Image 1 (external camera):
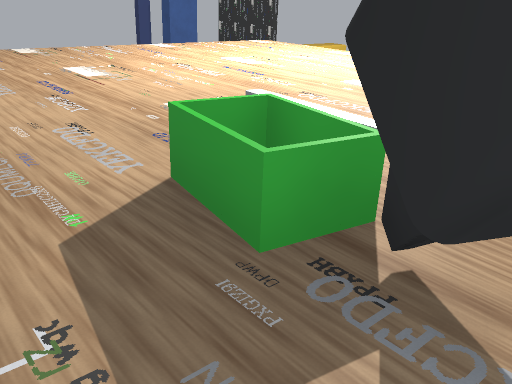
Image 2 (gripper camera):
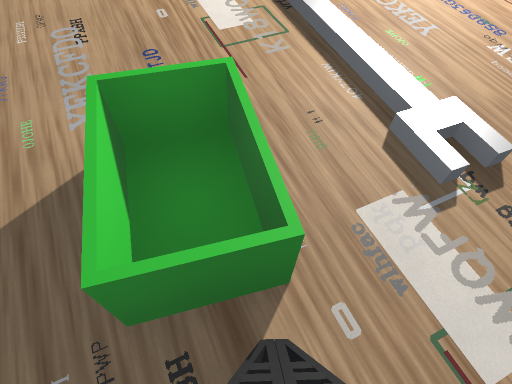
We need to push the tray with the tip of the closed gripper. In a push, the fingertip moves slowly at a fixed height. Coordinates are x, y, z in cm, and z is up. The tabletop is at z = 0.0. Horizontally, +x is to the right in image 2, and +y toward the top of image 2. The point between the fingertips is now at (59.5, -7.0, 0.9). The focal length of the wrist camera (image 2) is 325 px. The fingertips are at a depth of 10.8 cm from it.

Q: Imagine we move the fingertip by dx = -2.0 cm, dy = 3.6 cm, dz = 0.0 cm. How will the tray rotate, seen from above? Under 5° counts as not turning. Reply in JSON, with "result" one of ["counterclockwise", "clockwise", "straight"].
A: {"result": "straight"}

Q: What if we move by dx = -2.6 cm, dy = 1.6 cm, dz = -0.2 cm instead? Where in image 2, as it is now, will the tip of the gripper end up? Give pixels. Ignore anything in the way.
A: (201, 311)

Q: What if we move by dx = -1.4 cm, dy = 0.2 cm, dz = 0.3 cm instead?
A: (232, 349)

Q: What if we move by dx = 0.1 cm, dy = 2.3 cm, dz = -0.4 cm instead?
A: (272, 293)

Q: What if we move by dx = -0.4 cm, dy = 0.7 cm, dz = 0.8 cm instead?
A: (263, 330)
